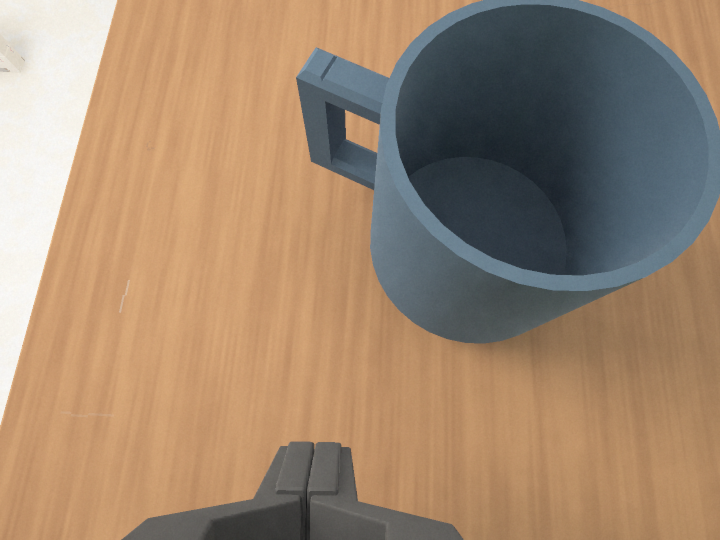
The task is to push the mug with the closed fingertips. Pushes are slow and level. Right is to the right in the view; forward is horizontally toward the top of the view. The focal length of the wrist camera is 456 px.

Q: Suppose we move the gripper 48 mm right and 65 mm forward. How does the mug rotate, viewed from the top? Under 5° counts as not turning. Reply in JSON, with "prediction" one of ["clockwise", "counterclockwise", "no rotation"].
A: {"prediction": "counterclockwise"}

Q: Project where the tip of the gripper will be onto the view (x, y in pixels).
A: (481, 245)

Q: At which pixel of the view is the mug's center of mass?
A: (477, 201)
